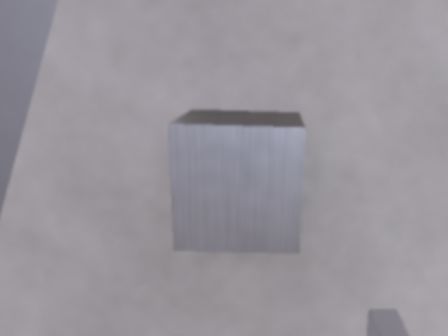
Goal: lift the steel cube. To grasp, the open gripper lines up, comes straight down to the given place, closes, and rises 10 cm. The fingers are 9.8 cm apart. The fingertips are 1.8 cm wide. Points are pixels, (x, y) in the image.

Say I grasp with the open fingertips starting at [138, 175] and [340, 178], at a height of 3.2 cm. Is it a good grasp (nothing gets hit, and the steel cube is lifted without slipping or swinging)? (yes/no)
yes
